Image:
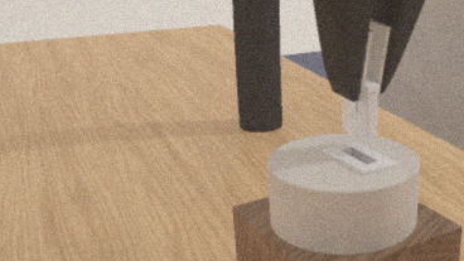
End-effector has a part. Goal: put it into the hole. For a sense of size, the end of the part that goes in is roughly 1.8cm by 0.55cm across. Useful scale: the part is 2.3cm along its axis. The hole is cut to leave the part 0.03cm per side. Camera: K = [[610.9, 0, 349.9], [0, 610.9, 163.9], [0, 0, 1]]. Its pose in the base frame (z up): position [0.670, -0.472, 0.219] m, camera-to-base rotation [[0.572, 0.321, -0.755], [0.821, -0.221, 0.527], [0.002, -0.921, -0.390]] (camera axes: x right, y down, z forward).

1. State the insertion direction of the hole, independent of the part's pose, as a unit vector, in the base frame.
[0.00, 0.00, -1.00]
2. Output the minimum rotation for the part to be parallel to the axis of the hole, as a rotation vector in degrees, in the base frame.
[1, 0, 0]
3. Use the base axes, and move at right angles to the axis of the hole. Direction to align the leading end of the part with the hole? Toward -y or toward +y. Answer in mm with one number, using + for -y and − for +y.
7
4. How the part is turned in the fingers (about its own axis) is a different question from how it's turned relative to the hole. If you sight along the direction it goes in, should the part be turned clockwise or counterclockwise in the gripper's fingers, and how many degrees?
Counterclockwise, 10 degrees
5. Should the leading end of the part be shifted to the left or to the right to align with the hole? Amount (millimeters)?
0 mm
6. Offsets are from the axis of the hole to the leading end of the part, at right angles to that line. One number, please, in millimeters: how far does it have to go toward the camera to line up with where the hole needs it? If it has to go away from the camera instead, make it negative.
+12 mm
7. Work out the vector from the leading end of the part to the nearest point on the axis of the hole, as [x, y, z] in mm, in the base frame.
[9.8, -6.9, 0.0]
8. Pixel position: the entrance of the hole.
(359,155)
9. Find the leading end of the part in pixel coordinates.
(359,133)
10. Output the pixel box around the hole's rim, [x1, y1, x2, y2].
[340, 147, 378, 164]
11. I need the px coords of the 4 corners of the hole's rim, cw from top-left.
(340,150), (352,147), (378,161), (366,164)
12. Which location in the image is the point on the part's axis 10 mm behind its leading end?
(359,111)
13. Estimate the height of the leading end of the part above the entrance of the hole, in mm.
5
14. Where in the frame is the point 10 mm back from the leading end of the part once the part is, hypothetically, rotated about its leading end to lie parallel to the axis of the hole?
(359,111)
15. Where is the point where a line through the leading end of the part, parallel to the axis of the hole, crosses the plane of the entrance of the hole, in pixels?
(359,145)
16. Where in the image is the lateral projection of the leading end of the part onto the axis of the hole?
(359,143)
